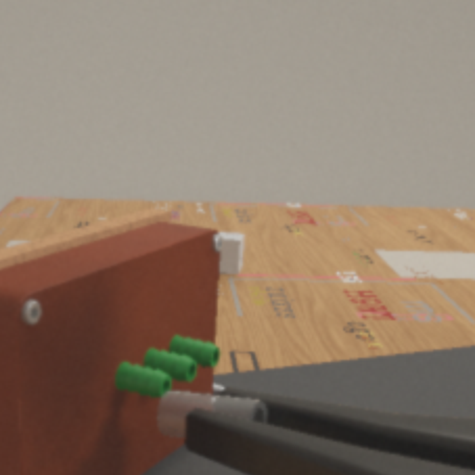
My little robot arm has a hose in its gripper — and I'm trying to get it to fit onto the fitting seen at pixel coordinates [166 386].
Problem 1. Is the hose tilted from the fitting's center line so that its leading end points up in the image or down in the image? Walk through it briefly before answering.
Leading end at (167, 412)
10 mm back along its center line: (194, 416)
If it were straight, that would be at (193, 419)
The difference has a component of 3.7 px up in the image
At about 3.06 px/mm, that's 3.7 / 3.06 = 1.2 mm
Its rear end leans asin(1.2 / 10) = 7° that way, so its leading end points down in the image
=> Down
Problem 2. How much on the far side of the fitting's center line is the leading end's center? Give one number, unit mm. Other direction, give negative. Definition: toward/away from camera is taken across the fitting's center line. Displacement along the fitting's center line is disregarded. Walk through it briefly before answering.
Leading end at (167, 412), fitting at (166, 386)
Gap along the axis ≈ 3.5 mm
Pushed straight on, it lands at (158, 410)
Its miss has a component of 1.2 px towards the camera
Scale that way ≈ 1.39 px/mm
Offset = 1.2 / 1.39 = 0.9 mm
=> -0.9
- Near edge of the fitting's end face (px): (160, 385)
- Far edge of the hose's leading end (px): (177, 415)
